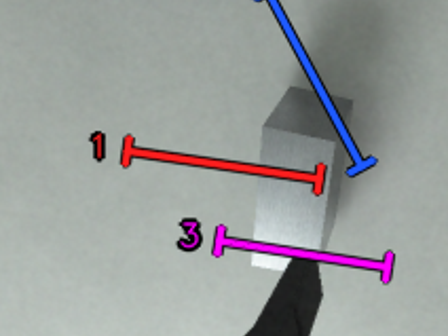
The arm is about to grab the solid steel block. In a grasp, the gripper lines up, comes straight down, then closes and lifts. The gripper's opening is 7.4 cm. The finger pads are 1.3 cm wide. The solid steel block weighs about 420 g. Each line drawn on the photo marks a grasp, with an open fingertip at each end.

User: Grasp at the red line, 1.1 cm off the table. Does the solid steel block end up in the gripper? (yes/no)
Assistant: no
